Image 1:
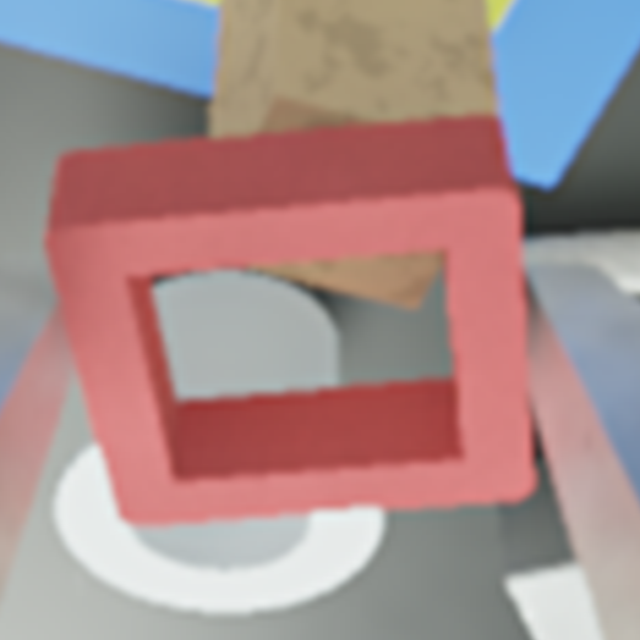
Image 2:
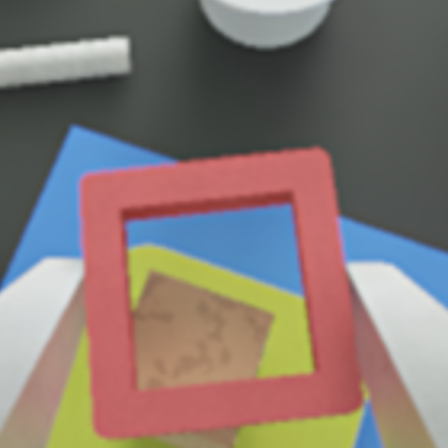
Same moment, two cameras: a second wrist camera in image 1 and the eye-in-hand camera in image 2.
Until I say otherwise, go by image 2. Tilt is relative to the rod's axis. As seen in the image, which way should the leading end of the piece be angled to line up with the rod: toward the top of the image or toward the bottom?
bottom
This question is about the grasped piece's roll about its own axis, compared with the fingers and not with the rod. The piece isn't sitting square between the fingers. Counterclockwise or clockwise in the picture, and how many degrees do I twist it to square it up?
Clockwise, 7°
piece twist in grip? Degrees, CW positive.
-7°
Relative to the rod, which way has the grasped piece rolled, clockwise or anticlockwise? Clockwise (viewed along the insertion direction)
Anticlockwise
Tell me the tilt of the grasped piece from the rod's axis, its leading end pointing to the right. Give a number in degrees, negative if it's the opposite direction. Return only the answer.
2
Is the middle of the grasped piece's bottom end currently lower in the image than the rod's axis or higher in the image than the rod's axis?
Higher
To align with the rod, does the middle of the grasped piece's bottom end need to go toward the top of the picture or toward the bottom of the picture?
Down
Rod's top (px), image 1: (349, 207)
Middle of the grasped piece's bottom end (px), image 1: (300, 289)
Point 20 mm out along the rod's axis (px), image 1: (353, 427)
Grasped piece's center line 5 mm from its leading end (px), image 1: (301, 338)
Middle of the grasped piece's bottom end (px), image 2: (217, 297)
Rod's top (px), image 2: (189, 355)
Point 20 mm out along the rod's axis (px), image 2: (185, 329)
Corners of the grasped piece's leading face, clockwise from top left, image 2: (87, 189), (322, 165), (359, 414), (101, 441)
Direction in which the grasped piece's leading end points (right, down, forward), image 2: [0.03, 0.37, 0.93]
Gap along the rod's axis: 2 mm
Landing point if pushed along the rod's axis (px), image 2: (217, 299)
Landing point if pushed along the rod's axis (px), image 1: (301, 272)
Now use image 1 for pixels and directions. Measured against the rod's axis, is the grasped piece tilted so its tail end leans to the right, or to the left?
Right
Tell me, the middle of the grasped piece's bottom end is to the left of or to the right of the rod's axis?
Left
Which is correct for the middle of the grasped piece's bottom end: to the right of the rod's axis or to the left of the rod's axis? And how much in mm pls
4 mm left
